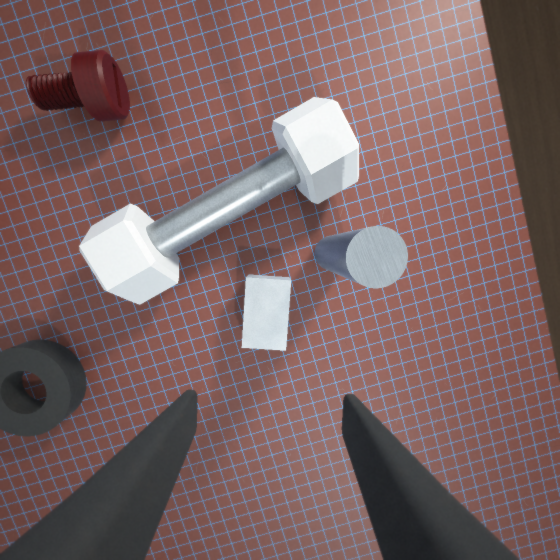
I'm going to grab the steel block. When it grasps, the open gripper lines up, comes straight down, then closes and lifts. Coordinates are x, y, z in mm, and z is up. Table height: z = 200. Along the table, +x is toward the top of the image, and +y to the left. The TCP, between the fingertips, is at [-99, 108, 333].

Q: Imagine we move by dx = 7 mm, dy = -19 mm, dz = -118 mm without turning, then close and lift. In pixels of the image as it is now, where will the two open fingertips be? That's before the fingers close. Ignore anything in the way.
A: [265, 314] and [334, 316]

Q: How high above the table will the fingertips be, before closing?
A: 14 mm

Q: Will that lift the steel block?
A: No.

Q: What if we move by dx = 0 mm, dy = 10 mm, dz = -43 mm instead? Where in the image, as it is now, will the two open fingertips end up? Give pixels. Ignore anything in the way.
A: [199, 363] and [302, 366]

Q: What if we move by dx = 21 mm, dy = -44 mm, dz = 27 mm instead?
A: [348, 386] and [545, 391]
